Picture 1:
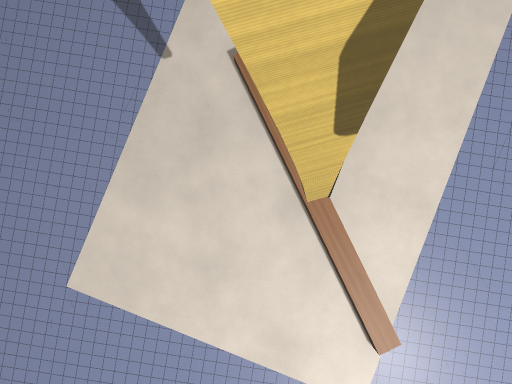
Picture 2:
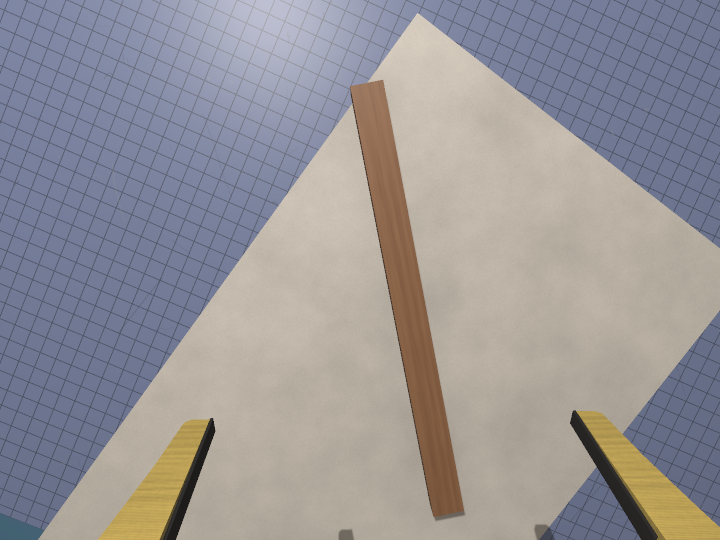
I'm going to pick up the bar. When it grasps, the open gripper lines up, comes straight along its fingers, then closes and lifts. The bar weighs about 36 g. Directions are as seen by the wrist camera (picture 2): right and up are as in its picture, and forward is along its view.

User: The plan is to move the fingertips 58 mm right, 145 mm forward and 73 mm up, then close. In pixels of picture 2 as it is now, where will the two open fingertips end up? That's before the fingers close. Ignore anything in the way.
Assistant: (395, 212) and (556, 209)

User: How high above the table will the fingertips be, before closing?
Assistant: 10 mm

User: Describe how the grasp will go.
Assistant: A finger hits the bar on the way in.

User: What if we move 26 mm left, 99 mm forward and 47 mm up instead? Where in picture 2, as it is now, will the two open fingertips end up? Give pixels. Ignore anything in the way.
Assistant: (224, 255) and (420, 252)

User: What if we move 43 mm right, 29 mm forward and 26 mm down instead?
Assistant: (376, 475) and (663, 468)
